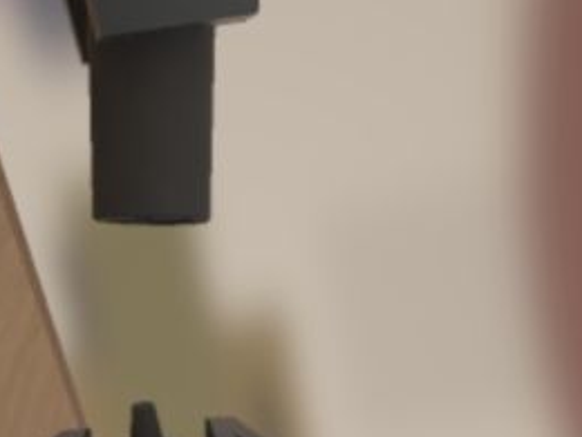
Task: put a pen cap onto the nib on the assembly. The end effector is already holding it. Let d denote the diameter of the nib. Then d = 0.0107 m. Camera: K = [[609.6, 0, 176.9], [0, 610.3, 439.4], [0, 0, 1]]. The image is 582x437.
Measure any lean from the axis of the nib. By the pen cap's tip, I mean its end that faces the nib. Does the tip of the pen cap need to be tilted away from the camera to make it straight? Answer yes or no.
yes
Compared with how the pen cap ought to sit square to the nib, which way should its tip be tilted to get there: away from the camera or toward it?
Away from the camera
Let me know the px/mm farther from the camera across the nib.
2.4
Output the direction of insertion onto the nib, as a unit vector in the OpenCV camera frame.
[0.08, 0.92, 0.38]
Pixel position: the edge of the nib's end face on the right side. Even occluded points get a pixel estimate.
[154, 404]
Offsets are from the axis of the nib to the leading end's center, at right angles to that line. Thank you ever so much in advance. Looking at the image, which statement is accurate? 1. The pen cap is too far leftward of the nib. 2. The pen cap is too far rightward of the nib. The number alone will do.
2
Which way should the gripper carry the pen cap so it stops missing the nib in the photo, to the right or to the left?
It should carry it to the left.
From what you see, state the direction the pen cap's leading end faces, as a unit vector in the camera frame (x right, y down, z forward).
[-0.01, 0.96, 0.27]
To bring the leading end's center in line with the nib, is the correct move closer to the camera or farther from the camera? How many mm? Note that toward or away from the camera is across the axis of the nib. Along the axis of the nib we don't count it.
Closer, 4 mm
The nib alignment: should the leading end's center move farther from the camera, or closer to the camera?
Closer
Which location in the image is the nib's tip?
[143, 405]
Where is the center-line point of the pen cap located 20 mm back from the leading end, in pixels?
[151, 44]
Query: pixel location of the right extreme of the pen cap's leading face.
[210, 222]
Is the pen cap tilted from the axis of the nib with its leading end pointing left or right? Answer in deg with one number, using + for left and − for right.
5.4
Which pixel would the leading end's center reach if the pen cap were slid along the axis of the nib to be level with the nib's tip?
[166, 394]
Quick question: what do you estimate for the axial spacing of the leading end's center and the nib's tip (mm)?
23 mm
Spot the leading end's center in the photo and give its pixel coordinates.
[151, 221]
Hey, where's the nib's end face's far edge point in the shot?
[142, 401]
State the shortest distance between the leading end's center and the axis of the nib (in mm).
5 mm
